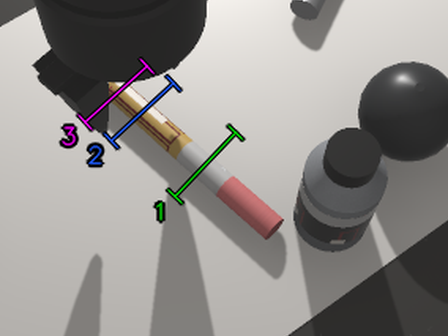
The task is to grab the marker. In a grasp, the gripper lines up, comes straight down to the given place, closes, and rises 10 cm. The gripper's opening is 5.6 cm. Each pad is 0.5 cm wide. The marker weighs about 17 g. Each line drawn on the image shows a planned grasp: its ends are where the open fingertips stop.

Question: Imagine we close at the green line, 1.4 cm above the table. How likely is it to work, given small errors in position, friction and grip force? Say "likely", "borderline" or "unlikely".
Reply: unlikely
